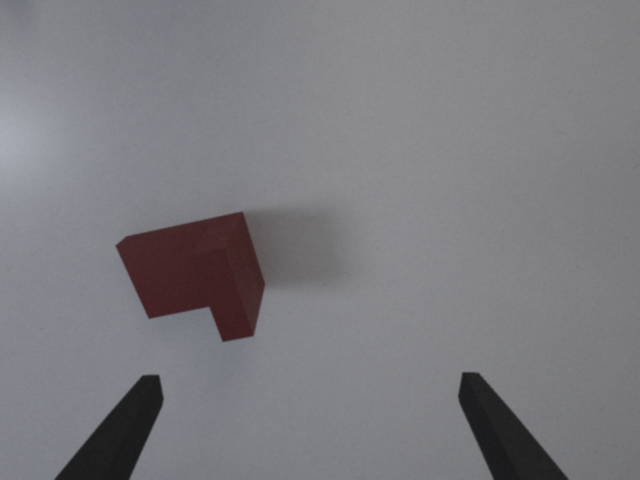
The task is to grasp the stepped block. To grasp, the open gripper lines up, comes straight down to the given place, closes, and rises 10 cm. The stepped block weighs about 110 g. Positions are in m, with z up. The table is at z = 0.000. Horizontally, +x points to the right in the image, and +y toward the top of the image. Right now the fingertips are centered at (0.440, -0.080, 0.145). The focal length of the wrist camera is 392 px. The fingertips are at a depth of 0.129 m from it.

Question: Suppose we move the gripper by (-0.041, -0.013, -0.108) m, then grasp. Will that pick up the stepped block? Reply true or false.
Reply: true
